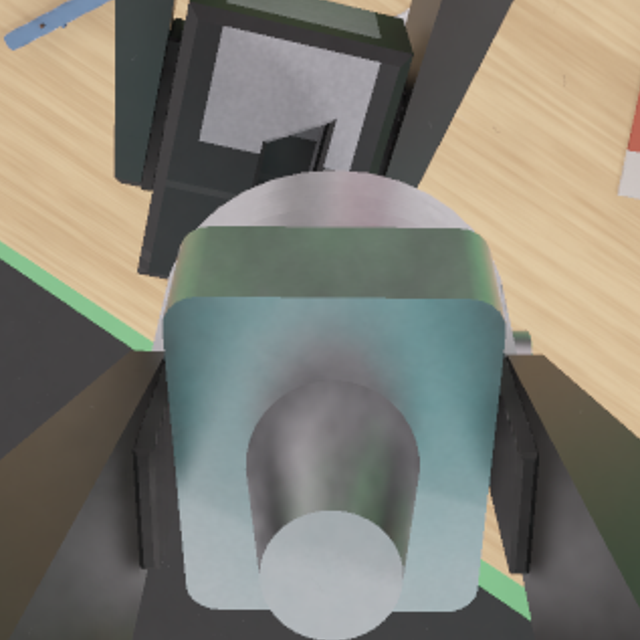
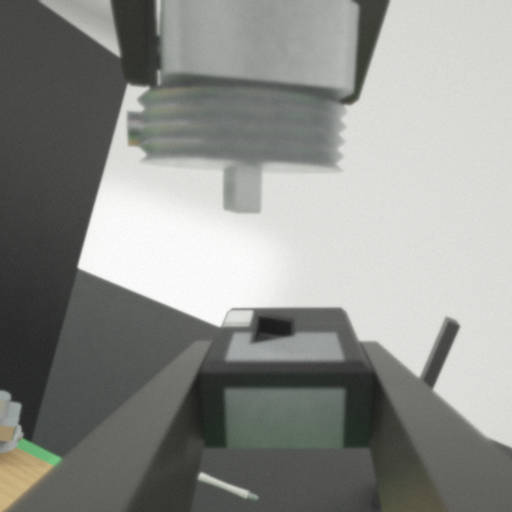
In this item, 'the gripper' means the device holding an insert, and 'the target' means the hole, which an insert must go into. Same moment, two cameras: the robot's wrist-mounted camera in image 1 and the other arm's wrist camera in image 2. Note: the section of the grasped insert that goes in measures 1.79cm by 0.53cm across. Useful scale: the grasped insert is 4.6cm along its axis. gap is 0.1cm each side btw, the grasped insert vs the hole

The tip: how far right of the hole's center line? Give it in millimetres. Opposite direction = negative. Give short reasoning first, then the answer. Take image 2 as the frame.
Tip at x=242, y=212, hole at x=274, y=326
Gap along the axis ≈ 23.4 mm
Pushed straight in, it lands at x=244, y=326
Its miss has a component of 29.1 px left
Scale that way ≈ 4.8 px/mm
Offset = 29.1 / 4.8 = 6.1 mm
Answer: -6.1
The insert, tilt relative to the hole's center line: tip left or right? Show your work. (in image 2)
Tip at x=242, y=212
30 mm back along its center line: x=245, y=42
If it were straight, that would be at x=238, y=40
The difference has a component of 7.0 px right
At about 5.58 px/mm, that's 7.0 / 5.58 = 1.3 mm
Its tail end leans asin(1.3 / 30) = 2° that way, so its tip points left
Answer: left
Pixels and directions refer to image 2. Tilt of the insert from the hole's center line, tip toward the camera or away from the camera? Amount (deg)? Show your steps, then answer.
If it were straight, the insert would be seen about 86° from end-on
It's seen about 88° from end-on
Its tail end leans 88 - 86 = 2° away from the camera, so its tip points toward the camera
Answer: toward, 2°
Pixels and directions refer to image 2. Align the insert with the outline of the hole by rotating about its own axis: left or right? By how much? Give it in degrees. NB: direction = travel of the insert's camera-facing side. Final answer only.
left, 14°
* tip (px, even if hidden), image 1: x=335, y=287
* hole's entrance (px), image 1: x=283, y=191
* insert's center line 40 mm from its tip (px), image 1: x=331, y=528
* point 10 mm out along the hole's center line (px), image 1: x=284, y=226
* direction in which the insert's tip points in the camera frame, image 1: [0.01, -0.56, 0.83]
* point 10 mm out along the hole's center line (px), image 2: x=273, y=279
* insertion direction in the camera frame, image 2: [0.00, 0.96, 0.29]
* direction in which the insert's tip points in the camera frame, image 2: [-0.04, 0.97, 0.25]
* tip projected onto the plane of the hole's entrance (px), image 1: x=327, y=198
